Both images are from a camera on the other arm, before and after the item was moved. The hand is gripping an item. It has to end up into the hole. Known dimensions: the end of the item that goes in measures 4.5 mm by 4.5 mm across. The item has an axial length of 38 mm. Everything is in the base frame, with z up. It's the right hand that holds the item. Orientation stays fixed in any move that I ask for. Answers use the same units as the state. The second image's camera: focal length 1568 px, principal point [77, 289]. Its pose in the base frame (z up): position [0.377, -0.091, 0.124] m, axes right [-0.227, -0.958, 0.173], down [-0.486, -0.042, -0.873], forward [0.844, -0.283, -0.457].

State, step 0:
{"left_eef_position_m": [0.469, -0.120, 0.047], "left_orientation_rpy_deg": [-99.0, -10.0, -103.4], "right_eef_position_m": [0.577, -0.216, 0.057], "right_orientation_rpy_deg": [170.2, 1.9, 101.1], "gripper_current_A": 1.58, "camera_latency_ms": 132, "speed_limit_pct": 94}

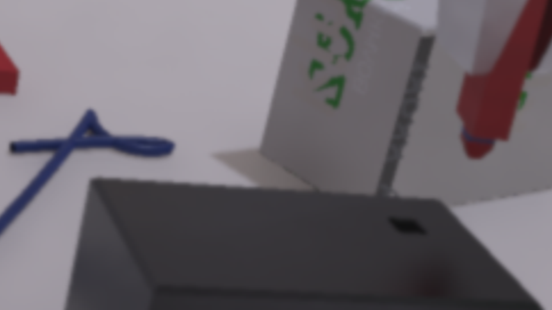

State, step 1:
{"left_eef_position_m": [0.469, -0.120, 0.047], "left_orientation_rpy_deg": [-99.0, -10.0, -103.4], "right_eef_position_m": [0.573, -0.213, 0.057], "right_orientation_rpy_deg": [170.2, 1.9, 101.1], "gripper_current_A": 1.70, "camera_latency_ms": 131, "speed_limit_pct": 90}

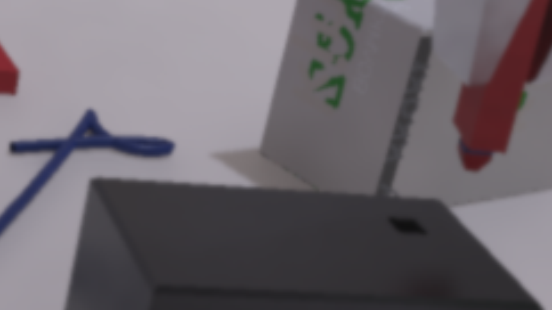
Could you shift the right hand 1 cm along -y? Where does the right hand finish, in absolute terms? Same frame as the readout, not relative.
[0.573, -0.223, 0.057]
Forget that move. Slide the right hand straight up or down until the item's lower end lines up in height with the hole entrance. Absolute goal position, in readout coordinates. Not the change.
[0.573, -0.213, 0.048]
